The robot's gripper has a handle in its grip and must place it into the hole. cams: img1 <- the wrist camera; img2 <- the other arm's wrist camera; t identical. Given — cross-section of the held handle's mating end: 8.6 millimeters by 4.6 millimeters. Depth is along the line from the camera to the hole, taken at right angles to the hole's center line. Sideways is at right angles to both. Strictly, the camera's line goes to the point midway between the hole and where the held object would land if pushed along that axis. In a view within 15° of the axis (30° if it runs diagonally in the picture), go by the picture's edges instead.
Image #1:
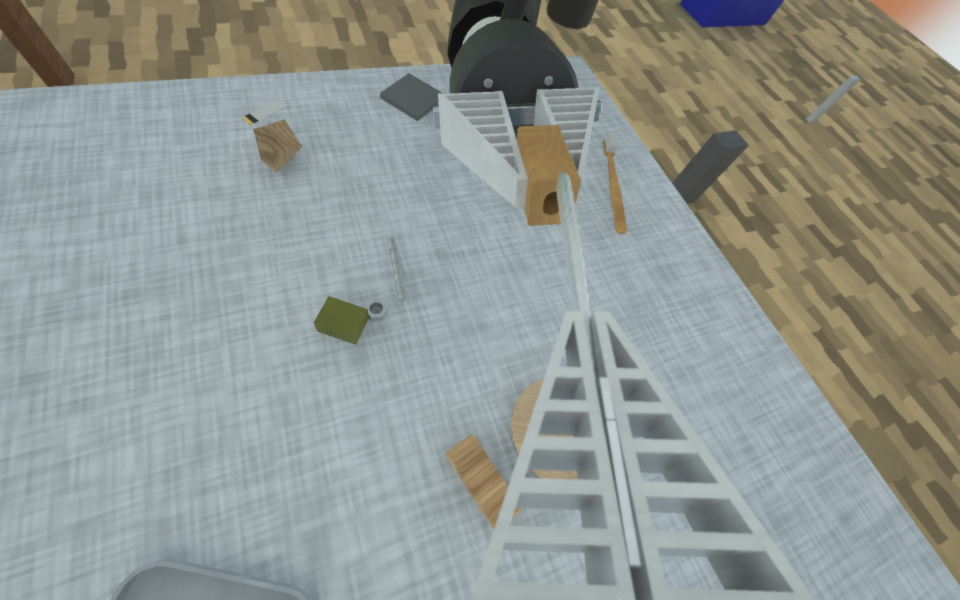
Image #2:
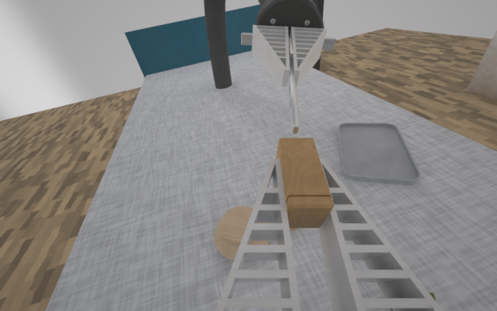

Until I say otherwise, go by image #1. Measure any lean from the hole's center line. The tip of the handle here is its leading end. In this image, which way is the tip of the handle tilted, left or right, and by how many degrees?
Right, 7 degrees

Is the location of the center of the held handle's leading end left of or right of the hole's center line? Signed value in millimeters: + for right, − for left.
6.5

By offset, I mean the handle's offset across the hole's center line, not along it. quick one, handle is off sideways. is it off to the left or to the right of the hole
to the right

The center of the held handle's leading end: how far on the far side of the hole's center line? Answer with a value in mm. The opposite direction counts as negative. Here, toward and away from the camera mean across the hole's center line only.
-13.3

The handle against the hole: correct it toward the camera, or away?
away

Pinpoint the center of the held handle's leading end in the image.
(562, 177)

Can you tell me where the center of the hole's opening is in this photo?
(553, 203)

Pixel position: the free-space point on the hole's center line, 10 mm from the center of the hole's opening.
(558, 219)

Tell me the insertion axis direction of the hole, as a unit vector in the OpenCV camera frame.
[-0.08, -0.79, 0.61]

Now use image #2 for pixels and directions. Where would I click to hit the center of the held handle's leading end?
(295, 130)

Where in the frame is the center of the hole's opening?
(292, 152)

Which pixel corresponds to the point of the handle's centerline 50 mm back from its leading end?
(291, 86)

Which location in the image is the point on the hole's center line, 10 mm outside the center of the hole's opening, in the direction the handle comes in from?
(290, 140)

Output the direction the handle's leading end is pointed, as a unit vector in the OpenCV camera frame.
[-0.11, 0.72, -0.69]

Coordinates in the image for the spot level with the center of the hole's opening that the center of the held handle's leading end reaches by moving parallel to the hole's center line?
(296, 133)

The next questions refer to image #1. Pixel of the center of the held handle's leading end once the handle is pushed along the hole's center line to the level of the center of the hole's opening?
(560, 173)

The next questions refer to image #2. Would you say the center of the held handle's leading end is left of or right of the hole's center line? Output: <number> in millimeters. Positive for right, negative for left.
4.1

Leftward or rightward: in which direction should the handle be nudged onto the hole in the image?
Leftward
